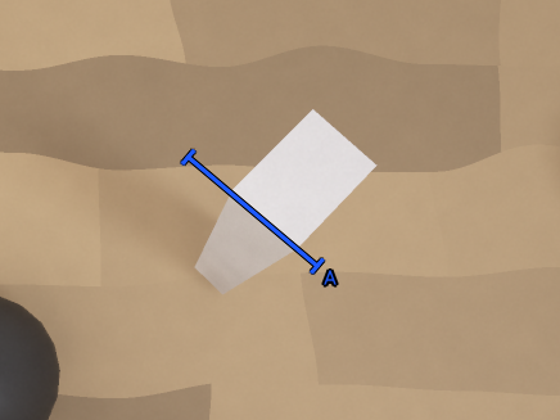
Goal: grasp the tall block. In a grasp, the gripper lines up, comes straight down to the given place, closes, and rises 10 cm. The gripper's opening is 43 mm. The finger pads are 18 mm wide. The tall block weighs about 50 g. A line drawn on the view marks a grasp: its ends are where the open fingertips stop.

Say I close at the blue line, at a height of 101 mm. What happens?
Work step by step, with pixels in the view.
Open fingertips: (188, 157) and (317, 265)
Way in: clear.
The fingers overlap it by 24 mm from their tips.
Width at the pads: 18 mm
Once gripped, the pads press on it head-on.
Weight: about 50 g
Center of mass: (251, 235), 7 mm horizontally from the middle of where it's gripped
The pads can hold that.
Answer: It's held firmly, and lifts cleanly.
